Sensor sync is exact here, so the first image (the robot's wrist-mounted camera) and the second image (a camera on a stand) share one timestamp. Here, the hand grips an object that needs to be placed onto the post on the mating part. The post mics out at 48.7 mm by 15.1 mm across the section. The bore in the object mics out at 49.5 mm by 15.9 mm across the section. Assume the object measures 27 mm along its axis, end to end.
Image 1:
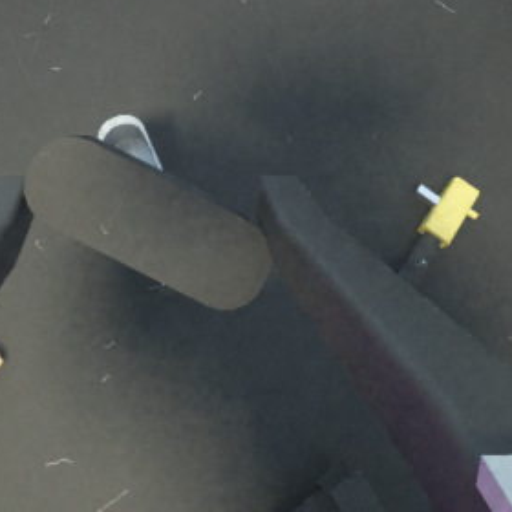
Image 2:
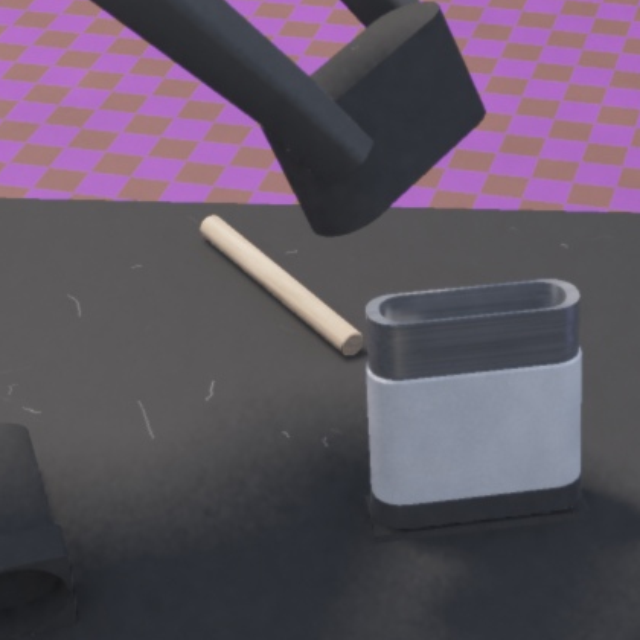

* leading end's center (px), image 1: (147, 205)
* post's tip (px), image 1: (142, 185)
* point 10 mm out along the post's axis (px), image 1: (138, 176)
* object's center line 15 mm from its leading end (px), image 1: (147, 214)
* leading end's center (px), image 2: (401, 169)
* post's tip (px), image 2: (473, 301)
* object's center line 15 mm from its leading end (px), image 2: (373, 110)
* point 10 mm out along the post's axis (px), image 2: (472, 261)
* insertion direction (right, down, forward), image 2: [0.01, 0.89, 0.46]
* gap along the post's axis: 33.6 mm
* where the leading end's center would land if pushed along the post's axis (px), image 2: (406, 306)
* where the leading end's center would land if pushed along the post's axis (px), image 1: (159, 233)
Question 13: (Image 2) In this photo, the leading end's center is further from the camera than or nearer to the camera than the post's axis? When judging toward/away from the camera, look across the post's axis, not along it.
nearer
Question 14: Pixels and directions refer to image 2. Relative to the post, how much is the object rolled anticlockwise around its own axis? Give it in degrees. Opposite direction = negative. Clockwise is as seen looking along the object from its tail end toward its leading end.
+40
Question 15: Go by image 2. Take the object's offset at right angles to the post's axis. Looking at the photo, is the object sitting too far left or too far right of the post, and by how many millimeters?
Too far left, 15.0 mm
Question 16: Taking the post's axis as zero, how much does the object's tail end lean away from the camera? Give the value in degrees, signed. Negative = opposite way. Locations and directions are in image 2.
-1
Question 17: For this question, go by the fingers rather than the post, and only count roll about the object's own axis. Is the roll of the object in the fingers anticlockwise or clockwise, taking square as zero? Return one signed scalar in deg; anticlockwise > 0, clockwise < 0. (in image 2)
-26
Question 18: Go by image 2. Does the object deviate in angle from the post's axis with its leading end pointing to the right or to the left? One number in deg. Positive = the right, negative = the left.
+22
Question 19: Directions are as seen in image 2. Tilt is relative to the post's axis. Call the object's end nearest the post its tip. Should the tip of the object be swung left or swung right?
It should be swung left.
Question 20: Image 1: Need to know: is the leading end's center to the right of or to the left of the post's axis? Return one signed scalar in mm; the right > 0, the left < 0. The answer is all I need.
+5.3
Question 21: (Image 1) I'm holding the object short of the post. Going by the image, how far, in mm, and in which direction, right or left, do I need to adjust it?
5.3 mm, left
